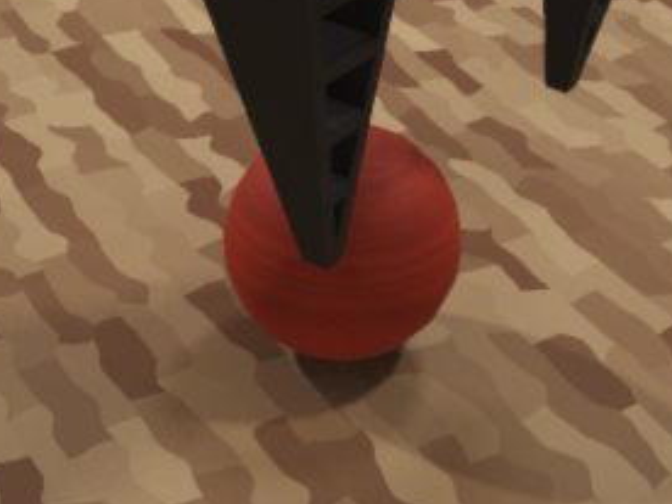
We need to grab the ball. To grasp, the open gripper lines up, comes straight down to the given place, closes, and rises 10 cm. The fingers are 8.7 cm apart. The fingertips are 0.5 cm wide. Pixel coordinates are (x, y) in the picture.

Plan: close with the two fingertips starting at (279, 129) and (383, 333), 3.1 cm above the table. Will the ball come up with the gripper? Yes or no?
Yes
